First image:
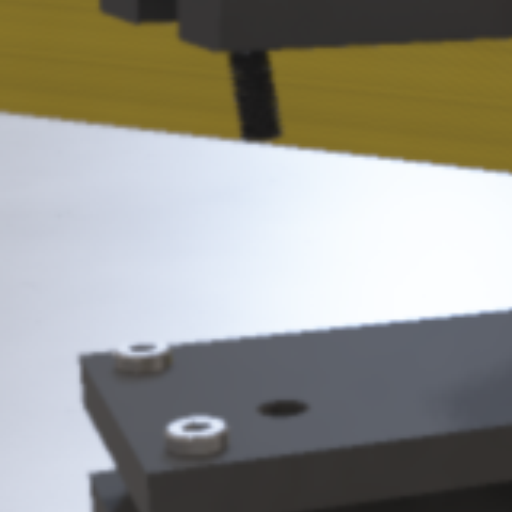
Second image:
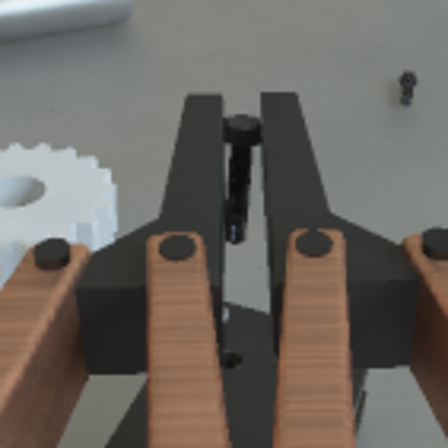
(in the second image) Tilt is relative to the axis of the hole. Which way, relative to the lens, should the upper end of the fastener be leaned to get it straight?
Toward the lens
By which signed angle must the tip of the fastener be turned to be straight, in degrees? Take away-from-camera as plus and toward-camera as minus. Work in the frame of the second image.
+7°
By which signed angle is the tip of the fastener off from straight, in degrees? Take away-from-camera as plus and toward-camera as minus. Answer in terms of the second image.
-7°
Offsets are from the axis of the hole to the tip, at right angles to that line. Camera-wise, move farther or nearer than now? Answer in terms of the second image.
Nearer
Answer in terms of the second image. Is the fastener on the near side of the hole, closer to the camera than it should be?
No
